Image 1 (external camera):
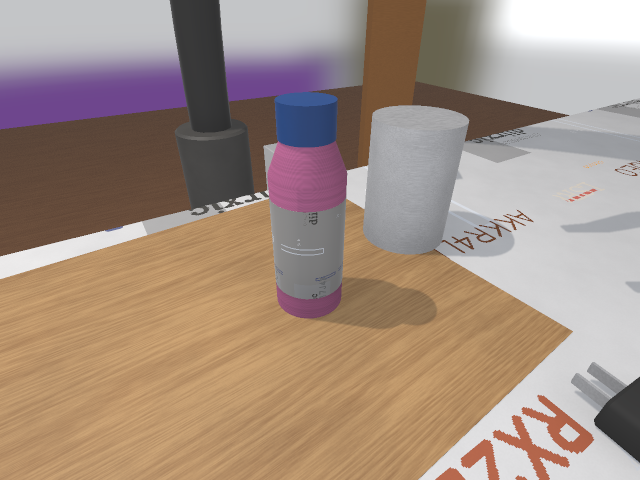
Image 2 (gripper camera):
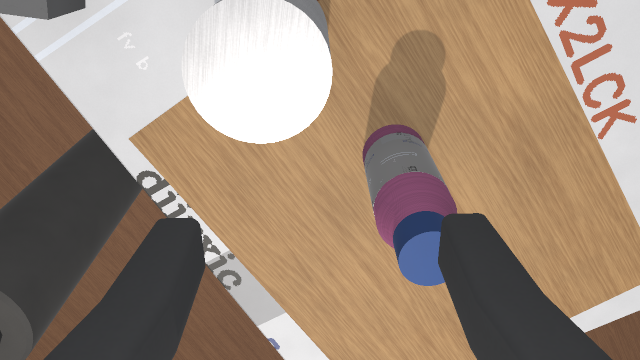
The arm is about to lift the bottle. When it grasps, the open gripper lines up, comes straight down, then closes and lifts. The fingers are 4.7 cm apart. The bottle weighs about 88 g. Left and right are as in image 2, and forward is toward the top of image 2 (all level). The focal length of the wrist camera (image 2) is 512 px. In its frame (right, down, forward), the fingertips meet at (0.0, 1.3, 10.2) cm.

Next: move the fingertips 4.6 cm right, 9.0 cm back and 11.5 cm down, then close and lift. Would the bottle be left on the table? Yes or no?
Yes
